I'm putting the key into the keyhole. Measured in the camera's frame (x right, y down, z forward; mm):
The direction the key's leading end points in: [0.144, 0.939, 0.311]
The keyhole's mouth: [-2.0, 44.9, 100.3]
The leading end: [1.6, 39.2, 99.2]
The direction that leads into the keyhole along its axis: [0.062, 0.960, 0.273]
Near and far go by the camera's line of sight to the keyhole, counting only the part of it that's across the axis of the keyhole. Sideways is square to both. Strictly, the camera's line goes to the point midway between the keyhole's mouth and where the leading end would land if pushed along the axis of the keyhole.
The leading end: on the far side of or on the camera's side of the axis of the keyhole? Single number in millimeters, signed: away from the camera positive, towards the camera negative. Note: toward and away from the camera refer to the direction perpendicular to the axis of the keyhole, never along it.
0.3
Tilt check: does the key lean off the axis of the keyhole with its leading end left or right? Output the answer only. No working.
Right
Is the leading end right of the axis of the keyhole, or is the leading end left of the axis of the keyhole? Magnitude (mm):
Right, 4.0 mm
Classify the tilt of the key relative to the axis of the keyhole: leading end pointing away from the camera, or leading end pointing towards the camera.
Away
